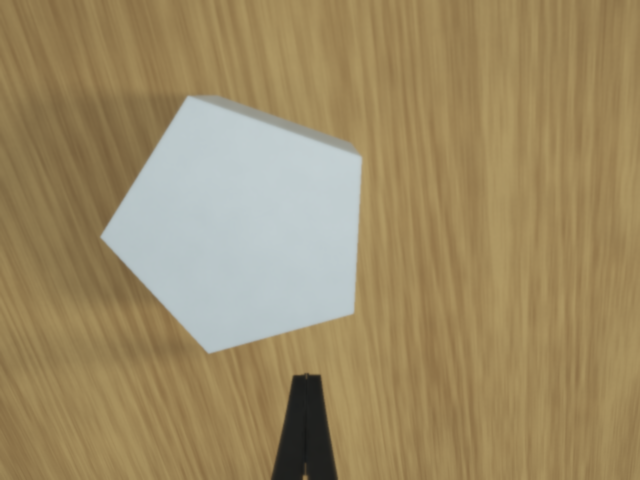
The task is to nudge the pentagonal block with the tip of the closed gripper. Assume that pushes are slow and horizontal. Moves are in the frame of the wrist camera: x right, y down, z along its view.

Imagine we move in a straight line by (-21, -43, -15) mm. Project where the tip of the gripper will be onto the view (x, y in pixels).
(232, 251)

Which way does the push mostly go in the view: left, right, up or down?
up

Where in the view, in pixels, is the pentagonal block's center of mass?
(251, 221)

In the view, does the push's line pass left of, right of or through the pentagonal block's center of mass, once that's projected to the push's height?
Left of it

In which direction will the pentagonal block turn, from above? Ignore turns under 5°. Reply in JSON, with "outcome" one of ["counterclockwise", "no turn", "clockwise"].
{"outcome": "clockwise"}
